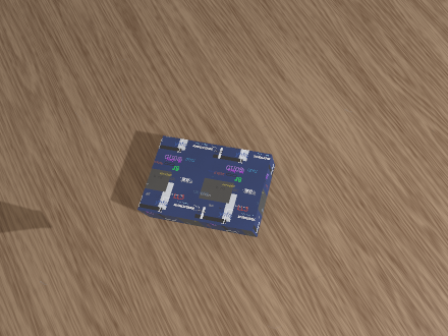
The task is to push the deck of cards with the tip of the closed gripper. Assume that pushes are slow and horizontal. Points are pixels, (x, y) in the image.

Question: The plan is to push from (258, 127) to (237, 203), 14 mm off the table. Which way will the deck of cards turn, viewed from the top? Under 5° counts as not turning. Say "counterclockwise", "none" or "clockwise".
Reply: clockwise
